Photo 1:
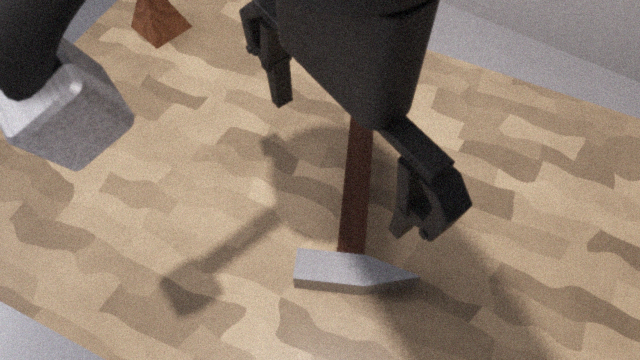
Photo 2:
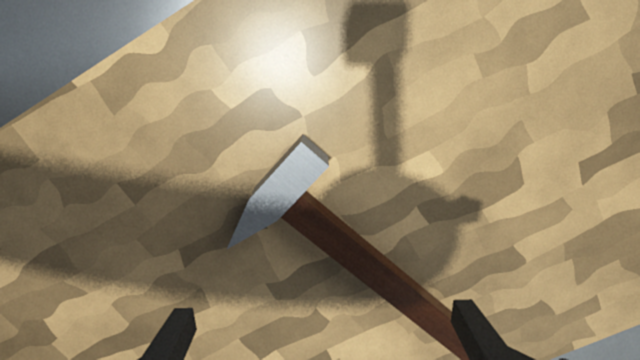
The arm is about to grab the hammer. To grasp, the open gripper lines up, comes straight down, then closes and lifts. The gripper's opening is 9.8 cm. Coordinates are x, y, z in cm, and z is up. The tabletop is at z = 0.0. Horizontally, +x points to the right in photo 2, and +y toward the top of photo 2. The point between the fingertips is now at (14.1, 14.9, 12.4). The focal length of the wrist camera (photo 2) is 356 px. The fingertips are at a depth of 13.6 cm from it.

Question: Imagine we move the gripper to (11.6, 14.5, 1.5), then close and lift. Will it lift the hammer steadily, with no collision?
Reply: Yes.

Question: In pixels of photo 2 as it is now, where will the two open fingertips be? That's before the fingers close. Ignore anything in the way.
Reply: (210, 209) and (355, 204)

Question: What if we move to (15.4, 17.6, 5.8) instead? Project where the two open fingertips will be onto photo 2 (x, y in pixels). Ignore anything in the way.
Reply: (252, 188) and (436, 183)

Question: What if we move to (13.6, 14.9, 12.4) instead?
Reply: (180, 319) and (437, 311)

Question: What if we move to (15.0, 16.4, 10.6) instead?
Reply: (226, 258) and (461, 251)

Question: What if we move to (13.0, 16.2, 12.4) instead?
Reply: (161, 290) and (426, 283)

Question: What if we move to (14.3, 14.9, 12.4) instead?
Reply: (200, 319) and (457, 311)

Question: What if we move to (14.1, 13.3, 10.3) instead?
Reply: (214, 312) and (430, 306)

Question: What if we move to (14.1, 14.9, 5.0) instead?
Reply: (236, 228) and (405, 223)

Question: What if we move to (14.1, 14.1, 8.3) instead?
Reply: (223, 273) and (419, 267)
